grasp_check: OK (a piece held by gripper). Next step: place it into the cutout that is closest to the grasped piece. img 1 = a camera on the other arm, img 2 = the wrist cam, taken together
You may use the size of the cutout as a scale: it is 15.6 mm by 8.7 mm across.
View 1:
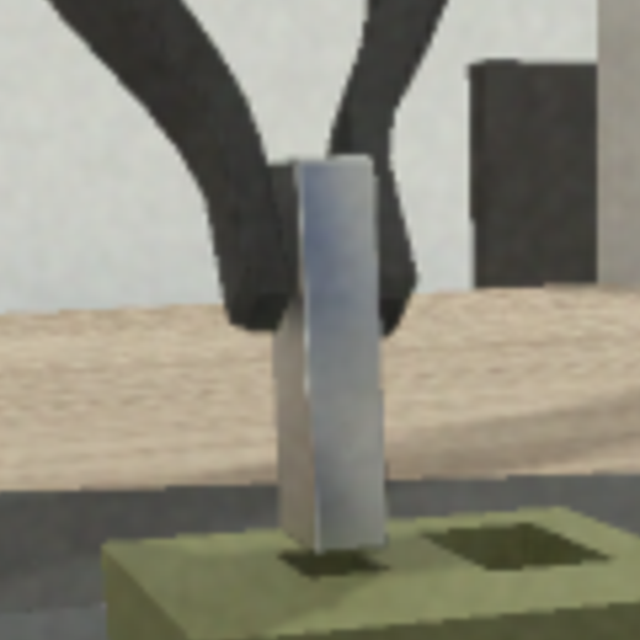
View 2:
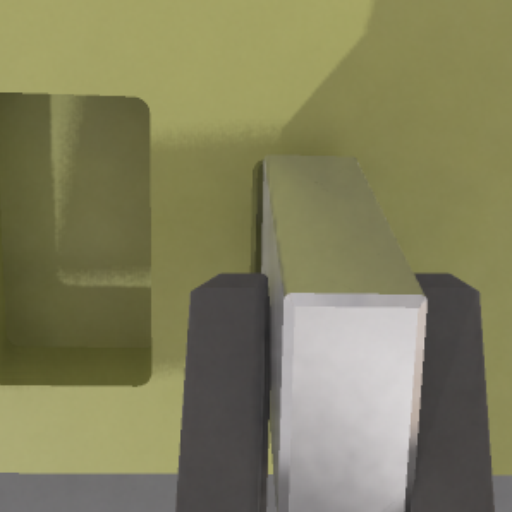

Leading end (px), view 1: [333, 543]
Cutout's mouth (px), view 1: [331, 560]
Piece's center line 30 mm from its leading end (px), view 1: [320, 254]
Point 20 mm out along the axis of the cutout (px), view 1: [322, 373]
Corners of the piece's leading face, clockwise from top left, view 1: [286, 536], [347, 531], [383, 550], [319, 555]
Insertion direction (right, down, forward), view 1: [0.02, 0.95, 0.30]
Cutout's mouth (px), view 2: [304, 251]
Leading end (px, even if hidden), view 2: [307, 238]
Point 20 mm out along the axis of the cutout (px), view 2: [321, 321]
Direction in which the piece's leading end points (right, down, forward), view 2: [-0.08, -0.35, 0.93]
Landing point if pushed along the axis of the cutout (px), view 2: [306, 232]
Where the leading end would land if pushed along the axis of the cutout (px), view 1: [334, 563]
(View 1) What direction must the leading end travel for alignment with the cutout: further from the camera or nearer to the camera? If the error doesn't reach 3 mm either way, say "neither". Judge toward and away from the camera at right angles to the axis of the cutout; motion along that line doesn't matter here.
neither
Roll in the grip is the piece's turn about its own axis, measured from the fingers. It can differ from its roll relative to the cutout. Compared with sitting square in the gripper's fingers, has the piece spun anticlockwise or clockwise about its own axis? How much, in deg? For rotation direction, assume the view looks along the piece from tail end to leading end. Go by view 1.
Clockwise, 2.4°
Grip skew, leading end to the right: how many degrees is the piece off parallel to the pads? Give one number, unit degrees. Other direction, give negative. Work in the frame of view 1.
4.8
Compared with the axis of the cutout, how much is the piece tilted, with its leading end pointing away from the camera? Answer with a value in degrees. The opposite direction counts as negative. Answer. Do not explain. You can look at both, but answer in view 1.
-0.9
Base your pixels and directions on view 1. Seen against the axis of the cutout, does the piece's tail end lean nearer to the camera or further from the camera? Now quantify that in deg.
Further, 0.9°
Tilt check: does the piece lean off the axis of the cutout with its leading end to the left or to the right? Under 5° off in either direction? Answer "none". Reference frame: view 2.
none
